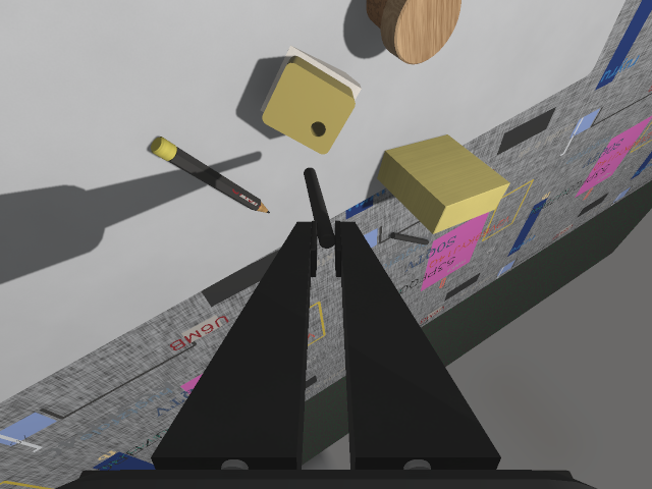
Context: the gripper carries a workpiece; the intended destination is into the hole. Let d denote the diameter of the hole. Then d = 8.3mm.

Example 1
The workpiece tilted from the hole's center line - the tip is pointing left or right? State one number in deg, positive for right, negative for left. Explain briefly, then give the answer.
Tip at x=309, y=172
50 mm back along its center line: x=319, y=212
If it were straight, that would be at x=305, y=212
The difference has a component of 13.8 px right
At about 2.12 px/mm, that's 13.8 / 2.12 = 6.5 mm
Its tail end leans asin(6.5 / 50) = 7° that way, so its tip points left
So: -7

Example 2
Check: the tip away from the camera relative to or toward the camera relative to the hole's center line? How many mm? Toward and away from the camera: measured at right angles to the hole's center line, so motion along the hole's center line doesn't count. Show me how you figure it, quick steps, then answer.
Tip at x=309, y=172, hole at x=317, y=129
Gap along the axis ≈ 2.8 mm
Pushed straight in, it lands at x=309, y=171
Its miss has a component of 42.2 px away from the camera
Scale that way ≈ 1.71 px/mm
Offset = 42.2 / 1.71 = 24.7 mm
So: Away, 24.7 mm

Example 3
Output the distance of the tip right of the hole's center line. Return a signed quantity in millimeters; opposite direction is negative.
-2.7

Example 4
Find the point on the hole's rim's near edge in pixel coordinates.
x=318, y=121

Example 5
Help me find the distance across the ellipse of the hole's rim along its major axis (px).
15 px

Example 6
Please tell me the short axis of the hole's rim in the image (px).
15 px

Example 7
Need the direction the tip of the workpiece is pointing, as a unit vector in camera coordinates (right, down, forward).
[-0.13, -0.52, 0.84]
